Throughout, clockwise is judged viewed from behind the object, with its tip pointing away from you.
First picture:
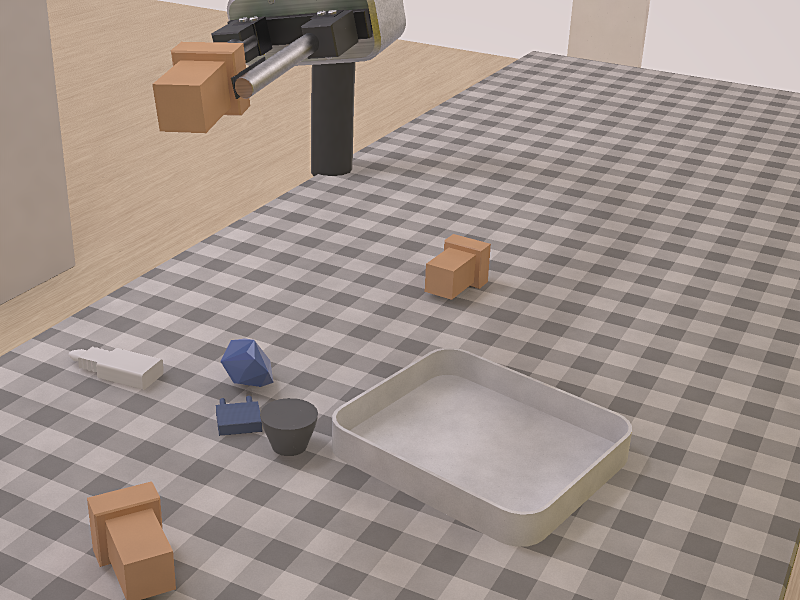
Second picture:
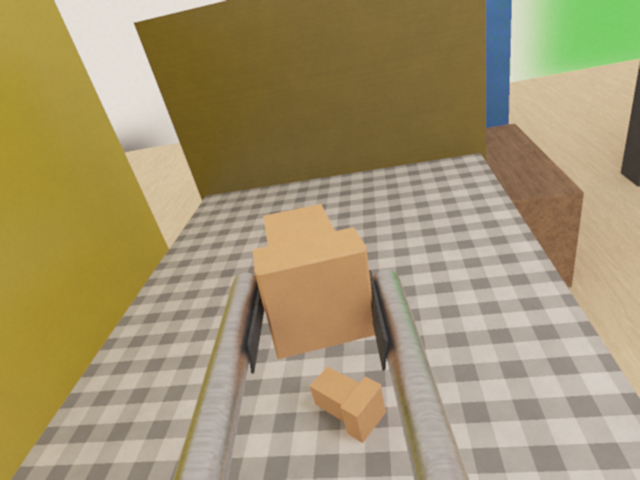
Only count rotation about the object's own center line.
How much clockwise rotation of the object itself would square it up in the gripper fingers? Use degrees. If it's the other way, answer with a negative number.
+8
